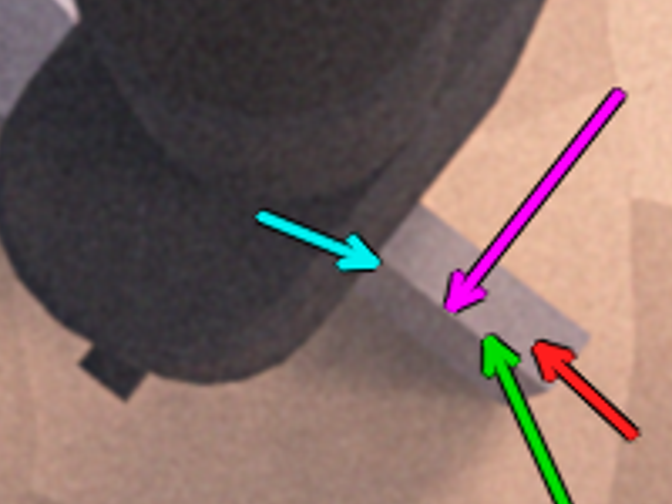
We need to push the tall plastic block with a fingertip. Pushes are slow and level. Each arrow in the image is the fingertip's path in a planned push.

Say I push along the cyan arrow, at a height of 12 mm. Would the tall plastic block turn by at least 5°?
No.
